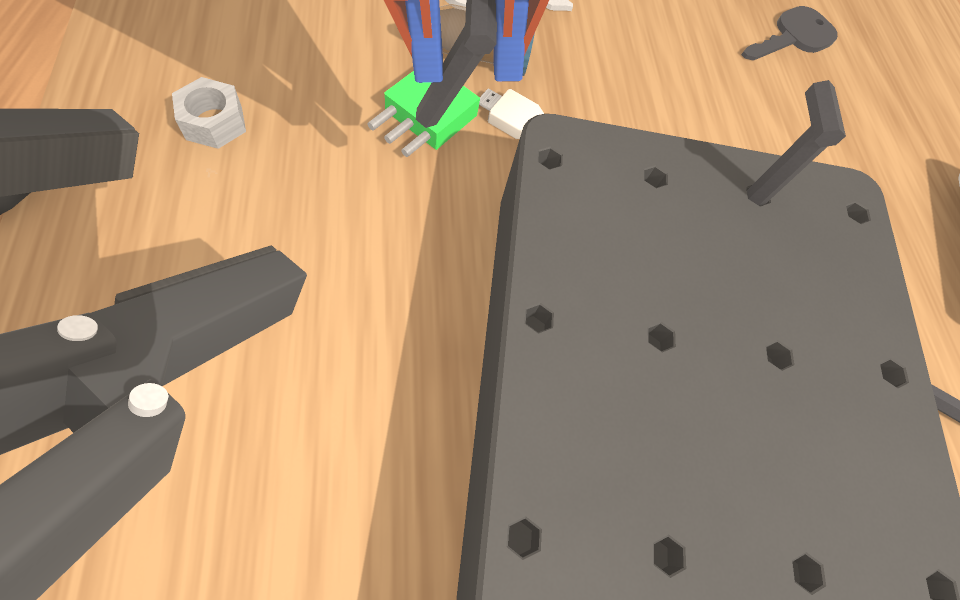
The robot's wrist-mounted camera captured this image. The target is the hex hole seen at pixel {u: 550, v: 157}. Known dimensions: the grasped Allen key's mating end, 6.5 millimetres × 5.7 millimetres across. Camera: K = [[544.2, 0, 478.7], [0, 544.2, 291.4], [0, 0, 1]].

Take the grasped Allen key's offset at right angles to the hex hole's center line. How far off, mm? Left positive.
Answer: 35.2 mm
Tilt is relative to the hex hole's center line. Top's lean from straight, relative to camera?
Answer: 8° toward the camera.
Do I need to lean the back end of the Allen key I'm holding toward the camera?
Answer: No.
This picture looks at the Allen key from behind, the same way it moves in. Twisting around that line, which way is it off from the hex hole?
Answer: Counterclockwise.
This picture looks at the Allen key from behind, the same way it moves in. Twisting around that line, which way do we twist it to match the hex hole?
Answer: Clockwise.
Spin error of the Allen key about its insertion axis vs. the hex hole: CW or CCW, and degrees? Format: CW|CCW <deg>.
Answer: CCW 7
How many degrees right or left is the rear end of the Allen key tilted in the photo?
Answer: 18° right.
